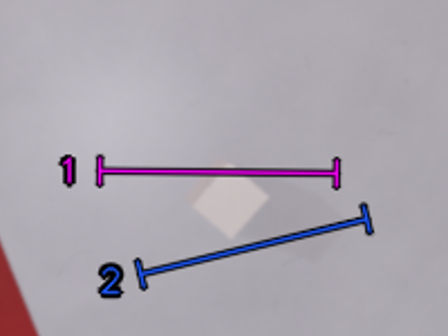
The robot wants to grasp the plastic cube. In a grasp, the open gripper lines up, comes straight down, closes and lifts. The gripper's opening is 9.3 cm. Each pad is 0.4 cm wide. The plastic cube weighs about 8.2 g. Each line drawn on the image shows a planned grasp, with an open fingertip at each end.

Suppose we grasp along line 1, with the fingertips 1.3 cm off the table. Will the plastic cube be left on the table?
Yes
